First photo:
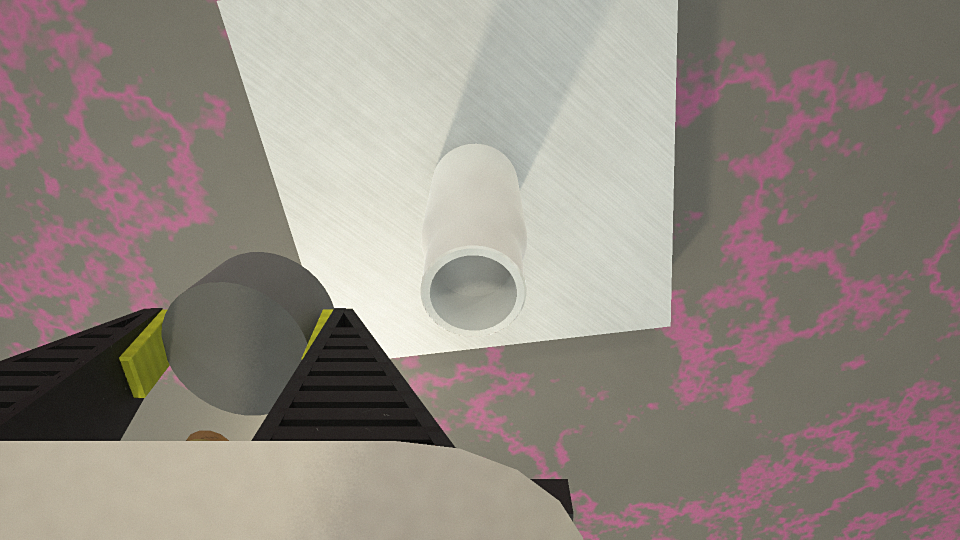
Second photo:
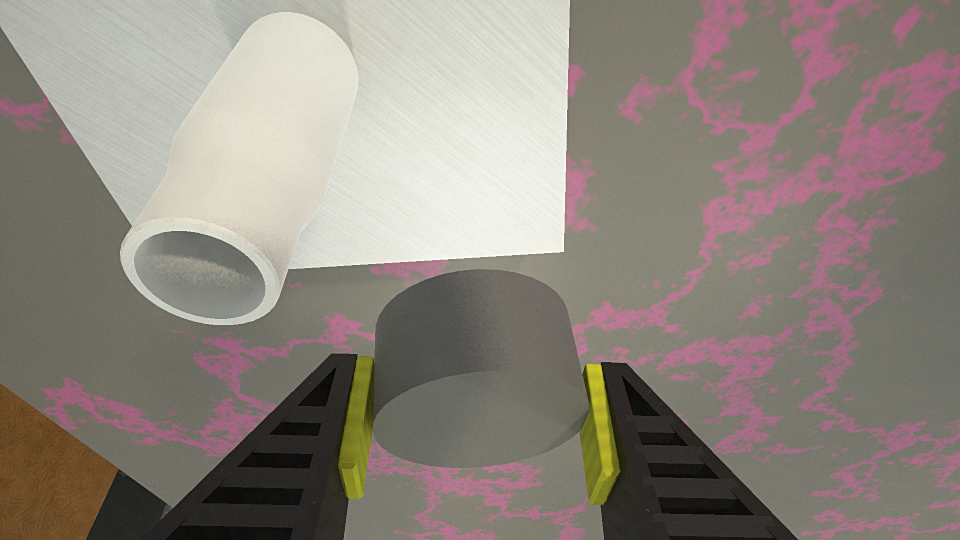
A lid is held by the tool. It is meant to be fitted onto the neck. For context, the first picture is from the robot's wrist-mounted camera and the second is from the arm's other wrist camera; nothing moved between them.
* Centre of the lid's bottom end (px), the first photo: [270, 314]
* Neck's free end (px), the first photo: [473, 294]
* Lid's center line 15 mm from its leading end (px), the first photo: [237, 350]
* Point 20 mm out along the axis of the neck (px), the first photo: [472, 345]
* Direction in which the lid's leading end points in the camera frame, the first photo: [0.09, -0.39, 0.91]
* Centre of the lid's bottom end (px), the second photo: [472, 329]
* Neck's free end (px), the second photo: [201, 278]
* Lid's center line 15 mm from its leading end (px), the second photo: [481, 421]
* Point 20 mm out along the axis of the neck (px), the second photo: [151, 383]
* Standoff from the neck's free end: 8.7 mm
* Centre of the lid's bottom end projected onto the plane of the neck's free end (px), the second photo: [473, 288]
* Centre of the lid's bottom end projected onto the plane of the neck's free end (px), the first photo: [282, 294]
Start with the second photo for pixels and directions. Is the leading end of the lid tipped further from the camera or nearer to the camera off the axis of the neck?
Nearer
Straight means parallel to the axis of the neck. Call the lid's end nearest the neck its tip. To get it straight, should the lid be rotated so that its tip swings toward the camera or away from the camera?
Away from the camera
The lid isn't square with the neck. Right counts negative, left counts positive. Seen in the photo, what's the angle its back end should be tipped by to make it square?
7°
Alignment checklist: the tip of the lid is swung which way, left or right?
left
